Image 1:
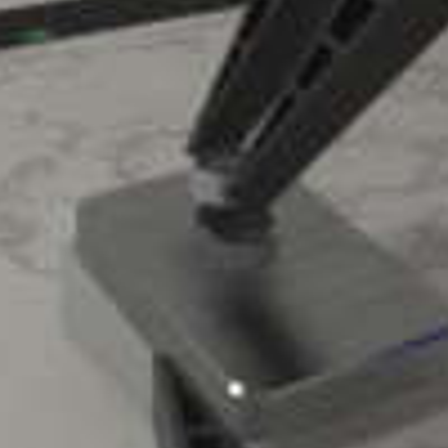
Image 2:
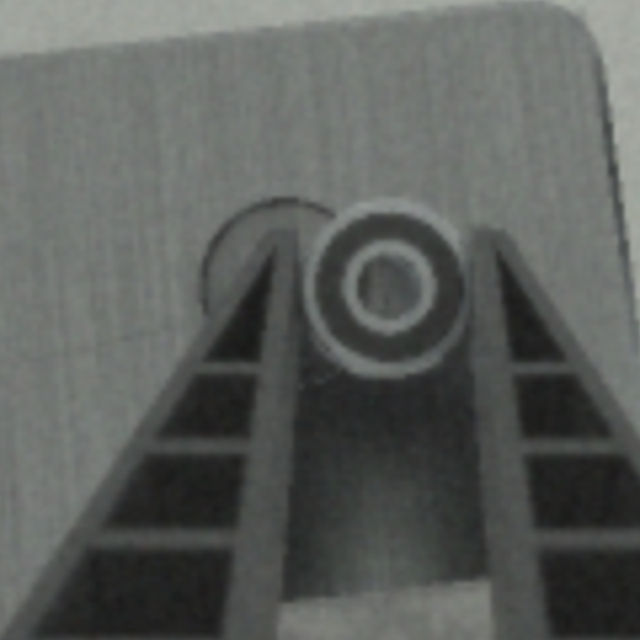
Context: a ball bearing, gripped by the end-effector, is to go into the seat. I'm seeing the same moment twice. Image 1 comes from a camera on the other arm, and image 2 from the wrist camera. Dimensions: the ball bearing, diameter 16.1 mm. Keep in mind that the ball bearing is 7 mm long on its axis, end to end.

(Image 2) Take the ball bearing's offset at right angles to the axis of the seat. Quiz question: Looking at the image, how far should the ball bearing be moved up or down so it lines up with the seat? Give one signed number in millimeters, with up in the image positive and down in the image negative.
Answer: +1 mm
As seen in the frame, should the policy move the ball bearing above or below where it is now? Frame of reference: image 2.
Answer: Above
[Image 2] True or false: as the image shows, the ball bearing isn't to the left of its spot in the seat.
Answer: True
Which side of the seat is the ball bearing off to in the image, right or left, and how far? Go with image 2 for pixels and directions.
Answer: Right, 9 mm
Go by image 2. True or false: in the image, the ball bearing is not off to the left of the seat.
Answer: True
